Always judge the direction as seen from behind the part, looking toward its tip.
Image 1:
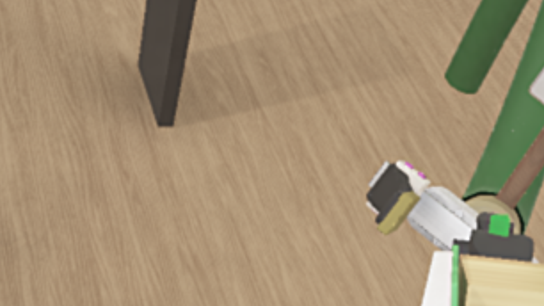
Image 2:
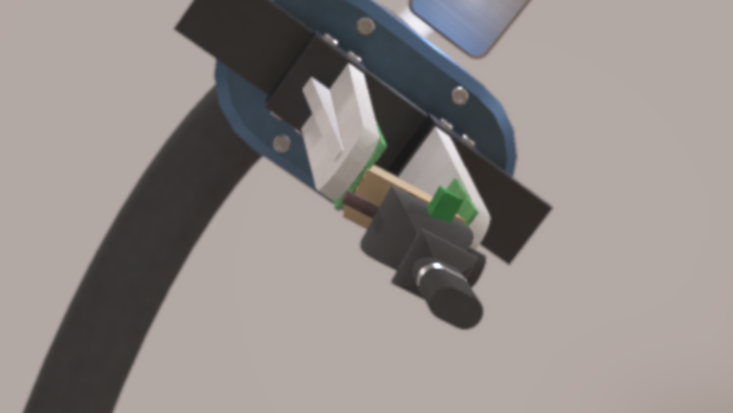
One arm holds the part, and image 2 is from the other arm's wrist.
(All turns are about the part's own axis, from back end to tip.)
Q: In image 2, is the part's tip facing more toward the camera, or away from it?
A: toward
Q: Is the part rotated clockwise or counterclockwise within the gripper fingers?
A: clockwise
